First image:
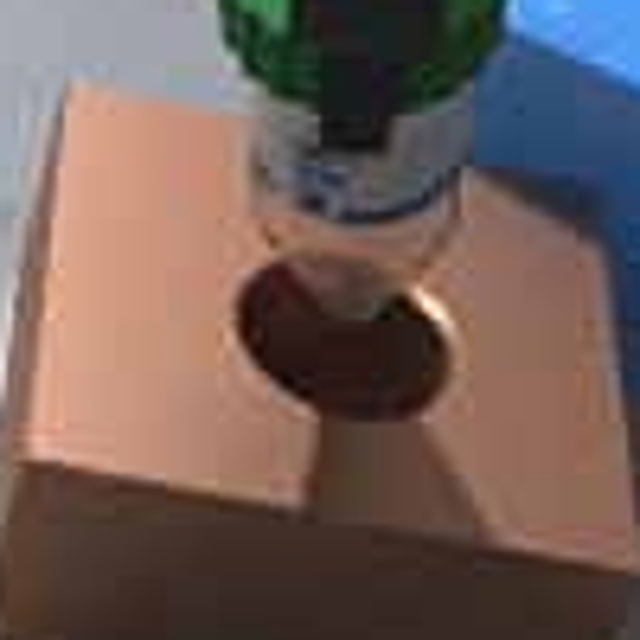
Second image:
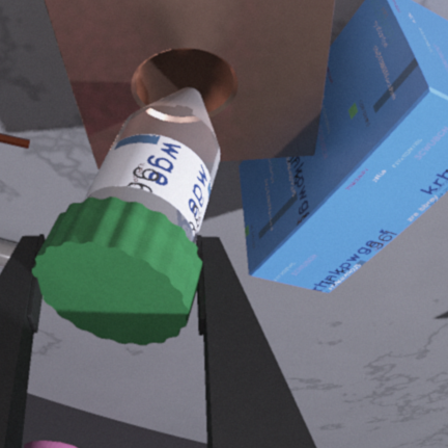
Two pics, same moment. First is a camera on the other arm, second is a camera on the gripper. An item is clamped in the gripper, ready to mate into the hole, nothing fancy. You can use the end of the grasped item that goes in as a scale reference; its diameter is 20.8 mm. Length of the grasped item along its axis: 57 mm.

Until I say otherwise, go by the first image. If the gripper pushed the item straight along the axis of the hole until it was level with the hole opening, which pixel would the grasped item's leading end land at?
(345, 326)

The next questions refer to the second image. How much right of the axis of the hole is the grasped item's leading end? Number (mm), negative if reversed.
1

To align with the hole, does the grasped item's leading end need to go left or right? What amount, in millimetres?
1 mm left

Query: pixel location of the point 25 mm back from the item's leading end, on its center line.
(161, 168)

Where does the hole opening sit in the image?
(184, 87)

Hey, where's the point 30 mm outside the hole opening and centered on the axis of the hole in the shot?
(187, 197)

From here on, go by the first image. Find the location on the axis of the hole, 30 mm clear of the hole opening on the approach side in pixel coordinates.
(426, 115)

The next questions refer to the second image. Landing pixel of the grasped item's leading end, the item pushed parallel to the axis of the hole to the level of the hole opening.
(189, 86)

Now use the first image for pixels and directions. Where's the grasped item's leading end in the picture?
(353, 302)

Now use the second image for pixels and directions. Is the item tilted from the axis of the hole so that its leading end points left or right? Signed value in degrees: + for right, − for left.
14

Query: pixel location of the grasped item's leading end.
(189, 97)

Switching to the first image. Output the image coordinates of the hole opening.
(348, 334)

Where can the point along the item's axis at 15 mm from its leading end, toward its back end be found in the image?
(355, 217)

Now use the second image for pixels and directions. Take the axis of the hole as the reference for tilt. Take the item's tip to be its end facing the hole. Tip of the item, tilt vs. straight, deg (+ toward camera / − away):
-13°

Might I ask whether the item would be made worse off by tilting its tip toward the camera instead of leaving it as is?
No

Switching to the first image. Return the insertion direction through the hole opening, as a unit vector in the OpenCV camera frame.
[-0.19, 0.77, 0.61]

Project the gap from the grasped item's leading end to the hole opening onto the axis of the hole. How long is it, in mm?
3 mm

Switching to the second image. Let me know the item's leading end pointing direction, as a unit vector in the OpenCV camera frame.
[0.26, -0.64, 0.72]

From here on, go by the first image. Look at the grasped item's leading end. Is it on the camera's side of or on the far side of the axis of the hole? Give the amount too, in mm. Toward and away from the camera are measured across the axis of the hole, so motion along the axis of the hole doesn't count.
1 mm to the far side

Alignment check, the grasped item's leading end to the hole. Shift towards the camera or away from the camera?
Towards
